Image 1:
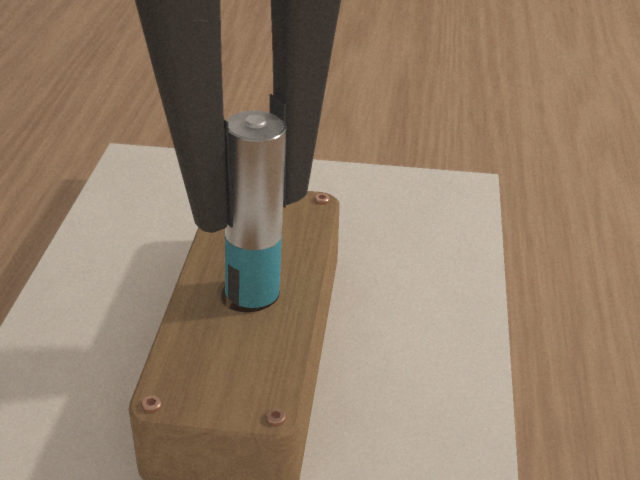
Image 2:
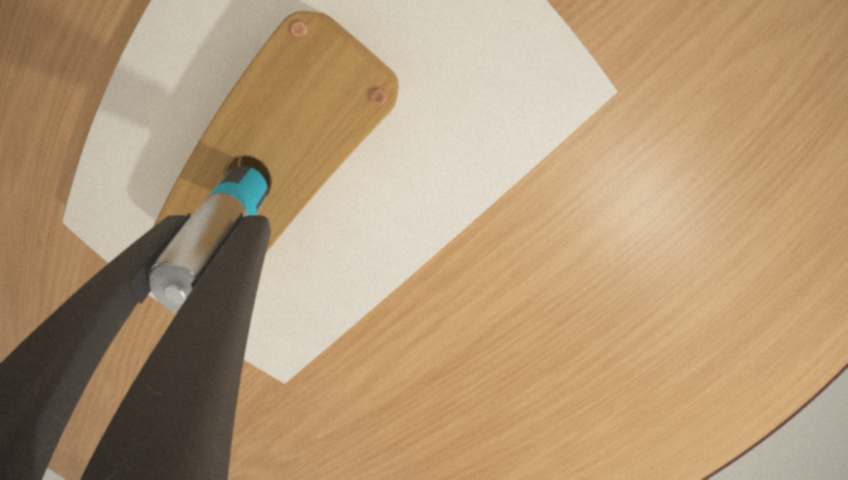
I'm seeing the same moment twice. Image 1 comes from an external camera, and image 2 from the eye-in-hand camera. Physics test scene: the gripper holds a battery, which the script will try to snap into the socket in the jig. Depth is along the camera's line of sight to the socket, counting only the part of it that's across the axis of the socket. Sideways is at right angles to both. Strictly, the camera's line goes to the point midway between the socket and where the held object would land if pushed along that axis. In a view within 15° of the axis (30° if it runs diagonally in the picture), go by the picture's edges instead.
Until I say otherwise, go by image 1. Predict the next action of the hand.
Tilt the battery's rear end 2.3 degrees left, pivoting on its leading end. Move the battery 1 mm left and 2 mm away from the camera. Then push it straight in.
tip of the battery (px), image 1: x=252, y=291
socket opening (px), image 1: x=248, y=291
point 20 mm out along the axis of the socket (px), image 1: x=246, y=230
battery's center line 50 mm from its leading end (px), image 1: x=255, y=124
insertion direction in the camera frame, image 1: [-0.02, 0.80, 0.60]
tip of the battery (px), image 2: x=245, y=187
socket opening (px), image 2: x=246, y=179
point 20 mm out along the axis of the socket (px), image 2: x=221, y=208
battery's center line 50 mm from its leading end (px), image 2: x=176, y=291
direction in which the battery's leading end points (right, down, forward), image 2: [-0.08, -0.52, 0.85]
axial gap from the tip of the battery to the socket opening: 2 mm
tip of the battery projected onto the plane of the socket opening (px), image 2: x=247, y=185
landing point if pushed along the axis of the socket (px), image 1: x=252, y=295
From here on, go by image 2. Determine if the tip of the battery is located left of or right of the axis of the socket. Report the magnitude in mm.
right, 1 mm
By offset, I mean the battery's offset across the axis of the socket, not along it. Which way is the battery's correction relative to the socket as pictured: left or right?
Left
